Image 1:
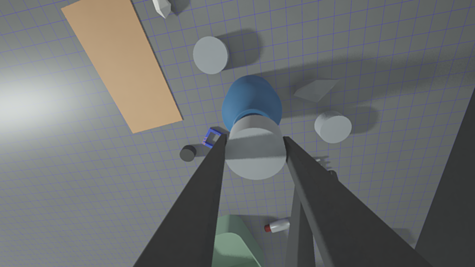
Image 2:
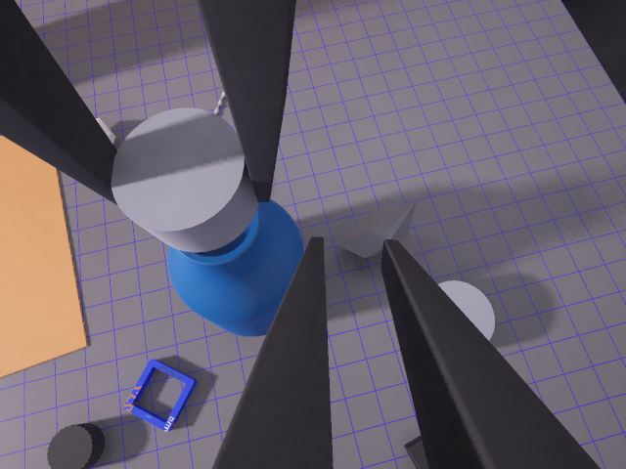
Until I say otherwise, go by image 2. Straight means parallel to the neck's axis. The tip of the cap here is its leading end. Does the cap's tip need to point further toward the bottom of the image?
Yes
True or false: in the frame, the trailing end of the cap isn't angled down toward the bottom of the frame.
False
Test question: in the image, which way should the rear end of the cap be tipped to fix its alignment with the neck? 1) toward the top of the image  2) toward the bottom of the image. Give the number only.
1
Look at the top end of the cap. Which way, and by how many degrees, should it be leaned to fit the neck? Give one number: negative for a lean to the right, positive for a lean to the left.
-3.9°
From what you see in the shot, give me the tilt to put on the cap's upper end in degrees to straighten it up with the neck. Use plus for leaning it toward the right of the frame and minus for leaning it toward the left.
3.9°
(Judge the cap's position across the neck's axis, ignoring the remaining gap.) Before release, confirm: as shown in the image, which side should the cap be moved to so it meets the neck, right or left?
Left
